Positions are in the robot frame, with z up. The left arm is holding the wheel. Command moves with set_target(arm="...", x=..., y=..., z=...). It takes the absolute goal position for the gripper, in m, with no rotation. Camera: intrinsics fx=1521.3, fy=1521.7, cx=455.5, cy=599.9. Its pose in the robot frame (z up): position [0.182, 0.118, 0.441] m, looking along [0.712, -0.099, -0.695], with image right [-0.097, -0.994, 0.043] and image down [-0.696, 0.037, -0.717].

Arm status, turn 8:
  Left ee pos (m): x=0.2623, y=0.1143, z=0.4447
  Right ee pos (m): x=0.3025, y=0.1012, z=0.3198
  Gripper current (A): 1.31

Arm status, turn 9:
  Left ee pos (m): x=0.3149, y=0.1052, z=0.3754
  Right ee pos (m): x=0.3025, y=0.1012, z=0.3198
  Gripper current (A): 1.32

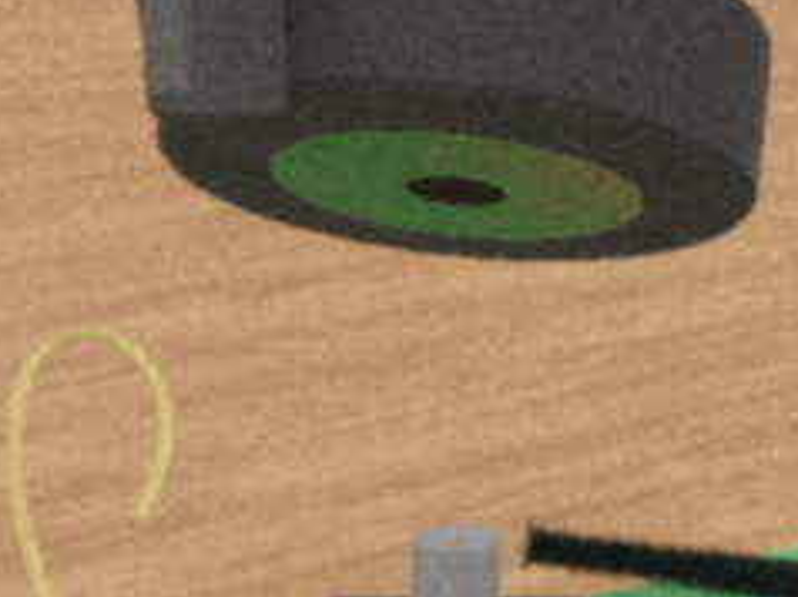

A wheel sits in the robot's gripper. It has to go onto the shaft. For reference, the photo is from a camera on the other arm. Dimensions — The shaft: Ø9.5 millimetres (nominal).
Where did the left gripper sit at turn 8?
x=0.2623, y=0.1143, z=0.4447

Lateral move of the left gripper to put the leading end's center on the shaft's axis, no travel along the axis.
set_target(arm="left", x=0.3150, y=0.1052, z=0.3753)

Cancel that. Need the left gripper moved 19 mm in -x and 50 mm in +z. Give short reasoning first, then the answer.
Now at x=0.3149, y=0.1052, z=0.3754
Move by x=-0.0190, y=0.0000, z=0.0500
x: 0.3149 - 0.0190 = 0.2959
y: 0.1052 + 0.0000 = 0.1052
z: 0.3754 + 0.0500 = 0.4254
So: set_target(arm="left", x=0.2959, y=0.1052, z=0.4254)
